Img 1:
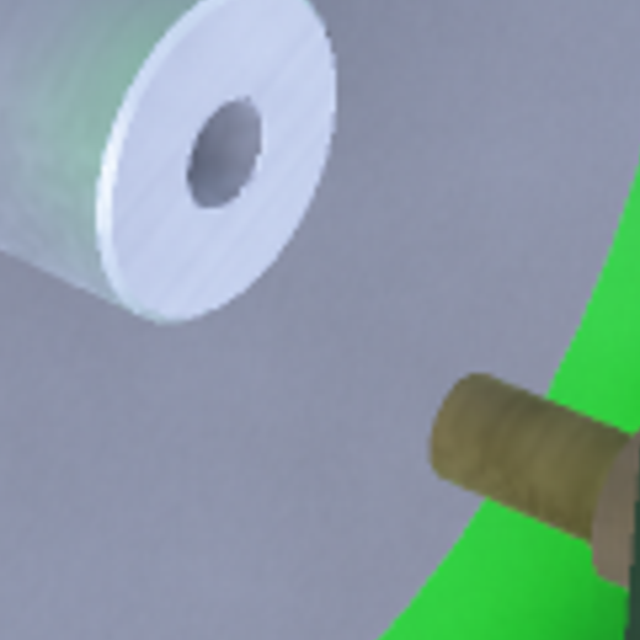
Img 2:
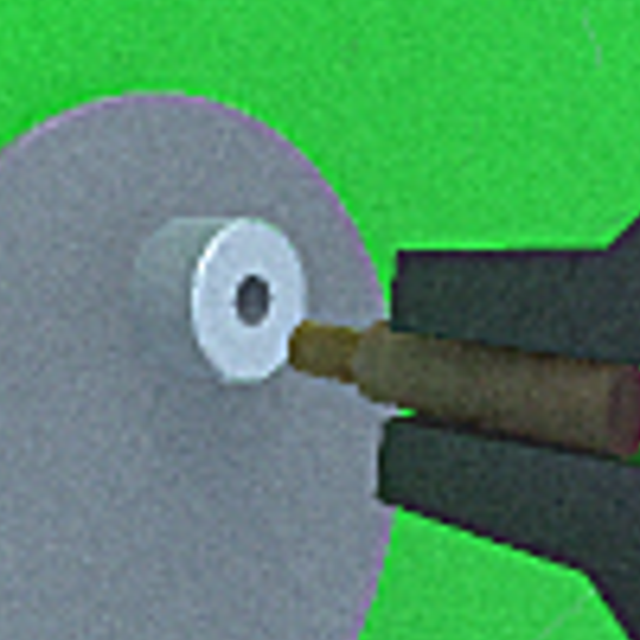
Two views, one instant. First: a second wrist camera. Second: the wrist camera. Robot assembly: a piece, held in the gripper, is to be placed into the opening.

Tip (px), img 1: [459, 424]
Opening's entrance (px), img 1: [227, 154]
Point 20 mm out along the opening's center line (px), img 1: [627, 326]
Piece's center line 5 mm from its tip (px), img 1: [566, 469]
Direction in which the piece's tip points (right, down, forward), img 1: [-0.78, -0.25, 0.58]
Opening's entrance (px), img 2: [253, 300]
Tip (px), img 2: [303, 346]
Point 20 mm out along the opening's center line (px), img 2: [424, 317]
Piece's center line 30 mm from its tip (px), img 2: [620, 408]
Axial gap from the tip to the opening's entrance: 12.7 mm
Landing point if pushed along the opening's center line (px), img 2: [199, 334]
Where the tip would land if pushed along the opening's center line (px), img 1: [219, 312]
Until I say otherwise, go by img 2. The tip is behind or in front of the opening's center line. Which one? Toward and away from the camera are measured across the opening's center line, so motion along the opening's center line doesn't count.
In front
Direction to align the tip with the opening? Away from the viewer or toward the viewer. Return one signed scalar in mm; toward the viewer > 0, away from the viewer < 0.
-6.5
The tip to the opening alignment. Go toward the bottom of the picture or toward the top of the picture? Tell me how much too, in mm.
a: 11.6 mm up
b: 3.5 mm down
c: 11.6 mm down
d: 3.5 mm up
d
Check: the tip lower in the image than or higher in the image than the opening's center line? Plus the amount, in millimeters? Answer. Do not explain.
Lower, 3.5 mm
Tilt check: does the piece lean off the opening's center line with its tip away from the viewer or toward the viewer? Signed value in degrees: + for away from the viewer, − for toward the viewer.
-1
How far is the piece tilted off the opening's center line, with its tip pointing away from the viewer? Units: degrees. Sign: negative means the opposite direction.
-1
